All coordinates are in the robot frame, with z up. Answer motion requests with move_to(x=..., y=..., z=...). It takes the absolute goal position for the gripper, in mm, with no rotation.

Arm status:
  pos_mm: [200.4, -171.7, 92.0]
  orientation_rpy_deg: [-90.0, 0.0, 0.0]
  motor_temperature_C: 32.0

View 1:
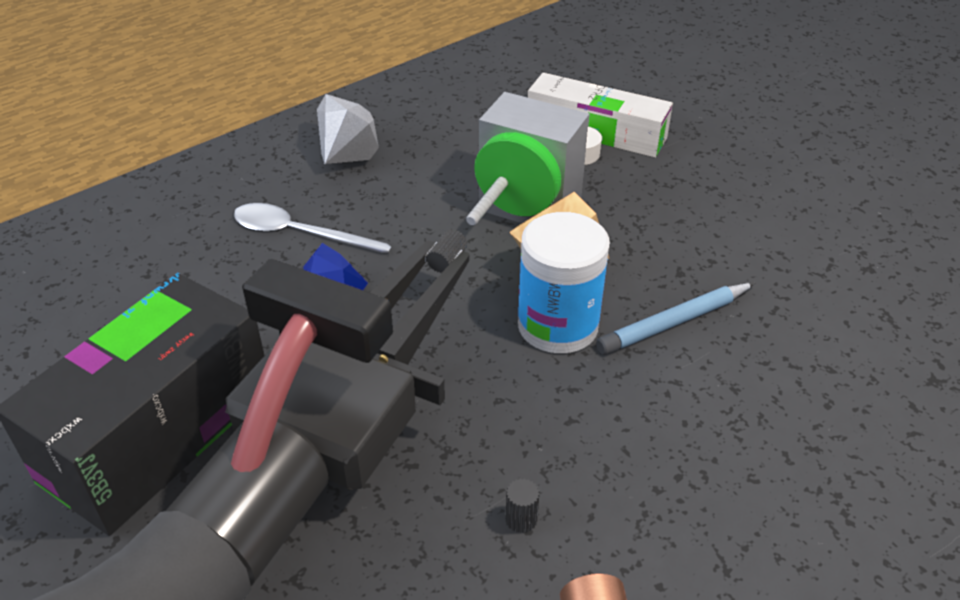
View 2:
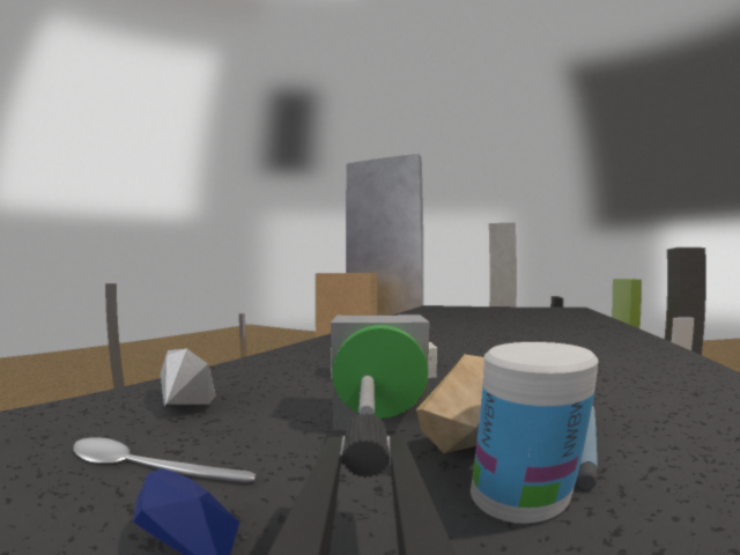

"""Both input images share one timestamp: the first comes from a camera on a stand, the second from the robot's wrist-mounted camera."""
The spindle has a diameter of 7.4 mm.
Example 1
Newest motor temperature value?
32.0 C
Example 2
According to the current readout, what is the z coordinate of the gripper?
92.0
